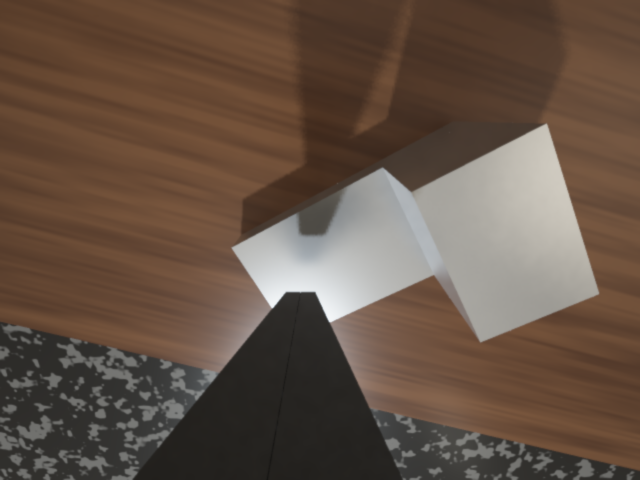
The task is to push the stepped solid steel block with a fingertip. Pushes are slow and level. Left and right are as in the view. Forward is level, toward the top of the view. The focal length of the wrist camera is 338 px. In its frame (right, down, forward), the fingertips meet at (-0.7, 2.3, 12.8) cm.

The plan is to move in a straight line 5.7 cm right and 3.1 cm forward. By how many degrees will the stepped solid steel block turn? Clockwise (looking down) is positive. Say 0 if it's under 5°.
0

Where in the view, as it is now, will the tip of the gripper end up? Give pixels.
(464, 222)

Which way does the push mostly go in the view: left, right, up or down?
right

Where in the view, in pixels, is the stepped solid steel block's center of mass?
(412, 230)

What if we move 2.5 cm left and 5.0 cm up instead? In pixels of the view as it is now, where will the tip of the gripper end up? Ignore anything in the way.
(183, 403)

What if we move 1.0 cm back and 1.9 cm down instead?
(304, 298)

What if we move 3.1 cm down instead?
(305, 265)

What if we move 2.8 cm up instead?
(294, 346)

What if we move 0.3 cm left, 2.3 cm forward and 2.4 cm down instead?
(296, 222)

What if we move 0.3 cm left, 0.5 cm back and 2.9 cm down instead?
(299, 277)
